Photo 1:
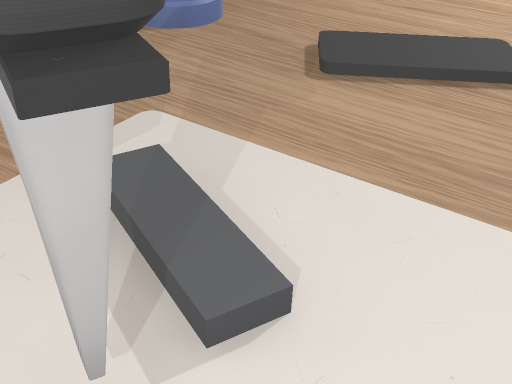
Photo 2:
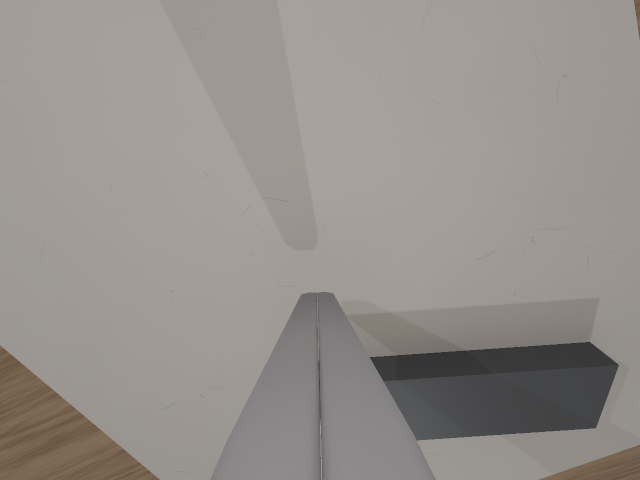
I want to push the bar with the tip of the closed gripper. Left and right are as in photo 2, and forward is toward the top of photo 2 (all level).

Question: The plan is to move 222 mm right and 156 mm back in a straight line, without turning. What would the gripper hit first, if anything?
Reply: The bar
